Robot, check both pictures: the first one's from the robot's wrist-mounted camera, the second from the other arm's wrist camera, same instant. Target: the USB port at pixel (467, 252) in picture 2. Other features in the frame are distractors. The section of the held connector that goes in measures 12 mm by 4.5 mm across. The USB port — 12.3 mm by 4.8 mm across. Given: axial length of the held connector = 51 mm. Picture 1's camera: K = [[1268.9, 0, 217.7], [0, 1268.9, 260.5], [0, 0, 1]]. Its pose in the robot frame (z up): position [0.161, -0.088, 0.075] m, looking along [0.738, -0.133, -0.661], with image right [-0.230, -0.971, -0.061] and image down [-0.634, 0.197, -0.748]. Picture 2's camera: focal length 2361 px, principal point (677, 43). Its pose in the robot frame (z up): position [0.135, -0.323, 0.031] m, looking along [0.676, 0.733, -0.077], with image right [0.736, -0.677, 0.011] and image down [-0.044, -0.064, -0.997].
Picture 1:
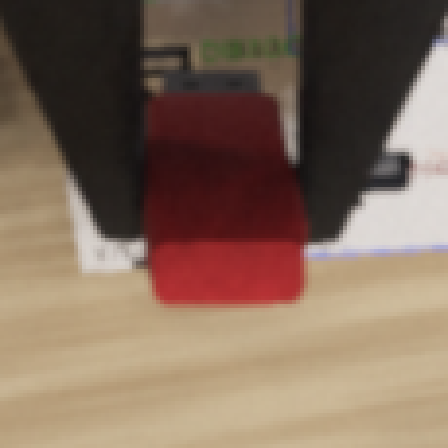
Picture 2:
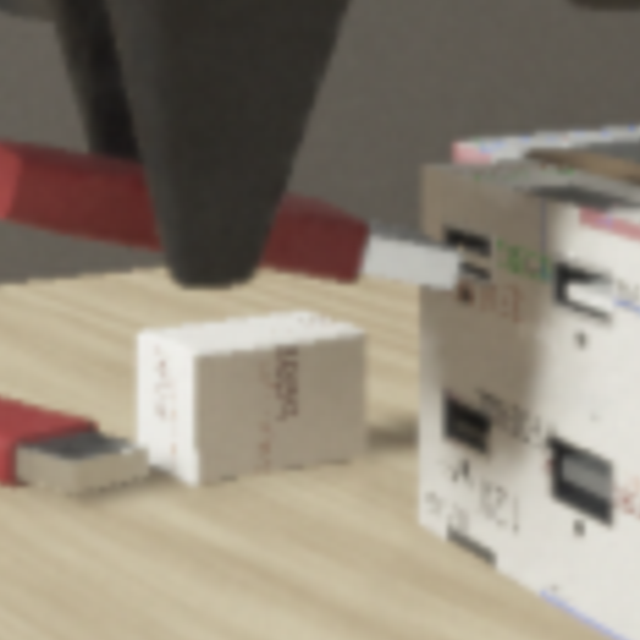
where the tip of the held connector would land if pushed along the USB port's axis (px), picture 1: (209, 51)
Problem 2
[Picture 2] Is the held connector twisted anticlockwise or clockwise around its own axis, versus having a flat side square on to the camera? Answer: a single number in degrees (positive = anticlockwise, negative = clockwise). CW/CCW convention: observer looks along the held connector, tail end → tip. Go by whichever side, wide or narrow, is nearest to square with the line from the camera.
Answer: -8
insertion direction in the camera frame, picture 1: [-0.03, -0.66, 0.75]
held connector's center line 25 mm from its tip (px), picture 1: (218, 163)
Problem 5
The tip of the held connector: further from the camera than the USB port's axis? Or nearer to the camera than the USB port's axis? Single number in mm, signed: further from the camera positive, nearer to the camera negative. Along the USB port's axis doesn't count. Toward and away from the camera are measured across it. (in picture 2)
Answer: -8.6
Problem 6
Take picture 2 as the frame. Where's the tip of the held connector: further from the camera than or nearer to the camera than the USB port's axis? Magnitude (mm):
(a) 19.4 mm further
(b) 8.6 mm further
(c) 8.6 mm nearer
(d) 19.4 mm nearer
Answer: c
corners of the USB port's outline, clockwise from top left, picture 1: (95, 49), (190, 43), (192, 75), (100, 81)
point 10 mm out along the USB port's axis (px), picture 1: (143, 106)
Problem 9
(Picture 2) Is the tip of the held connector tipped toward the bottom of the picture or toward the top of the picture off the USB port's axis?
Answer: down
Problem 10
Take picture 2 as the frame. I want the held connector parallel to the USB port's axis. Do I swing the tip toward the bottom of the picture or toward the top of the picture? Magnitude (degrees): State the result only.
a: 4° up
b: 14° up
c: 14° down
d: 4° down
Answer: b
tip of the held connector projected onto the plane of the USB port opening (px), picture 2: (500, 254)
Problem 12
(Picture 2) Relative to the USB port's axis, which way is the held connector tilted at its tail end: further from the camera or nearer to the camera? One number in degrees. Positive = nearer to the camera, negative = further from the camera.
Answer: +4
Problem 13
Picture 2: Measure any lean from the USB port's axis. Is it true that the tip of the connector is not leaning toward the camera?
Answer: Yes
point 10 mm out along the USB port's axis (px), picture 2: (388, 258)
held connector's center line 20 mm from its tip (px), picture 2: (272, 229)
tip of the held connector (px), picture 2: (435, 260)
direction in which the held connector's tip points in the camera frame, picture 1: [-0.04, -0.46, 0.89]
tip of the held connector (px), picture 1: (210, 86)
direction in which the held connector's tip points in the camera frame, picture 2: [0.82, 0.21, 0.54]
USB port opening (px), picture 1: (144, 62)
